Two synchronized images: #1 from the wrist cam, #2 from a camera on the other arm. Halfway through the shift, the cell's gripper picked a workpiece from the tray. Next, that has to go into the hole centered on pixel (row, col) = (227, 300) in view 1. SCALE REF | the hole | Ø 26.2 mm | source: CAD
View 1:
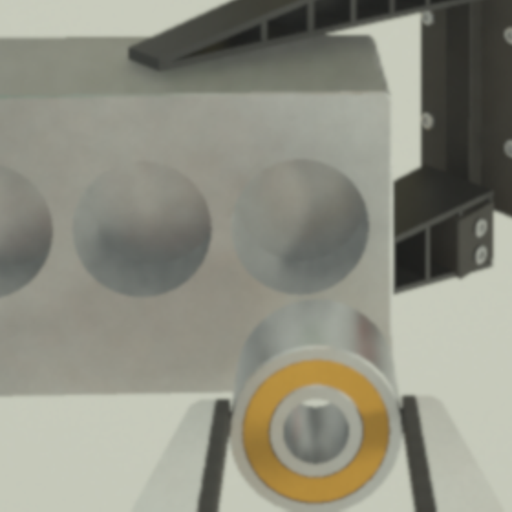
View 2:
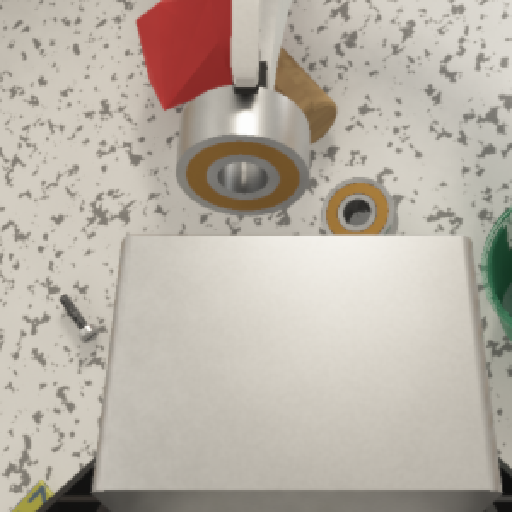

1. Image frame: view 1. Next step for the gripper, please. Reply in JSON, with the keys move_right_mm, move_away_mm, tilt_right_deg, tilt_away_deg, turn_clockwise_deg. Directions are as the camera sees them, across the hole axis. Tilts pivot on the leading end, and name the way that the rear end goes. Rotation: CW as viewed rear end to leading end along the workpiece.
{"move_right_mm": -3.1, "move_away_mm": -13.6, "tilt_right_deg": 0, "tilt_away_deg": 0, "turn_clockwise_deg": 0}
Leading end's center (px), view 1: (315, 377)
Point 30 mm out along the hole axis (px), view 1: (297, 326)
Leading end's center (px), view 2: (243, 178)
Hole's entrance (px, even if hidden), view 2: (314, 285)
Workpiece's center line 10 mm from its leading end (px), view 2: (244, 137)
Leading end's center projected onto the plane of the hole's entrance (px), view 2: (239, 277)
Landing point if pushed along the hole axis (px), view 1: (315, 297)

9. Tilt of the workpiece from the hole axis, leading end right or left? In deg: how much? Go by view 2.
0°
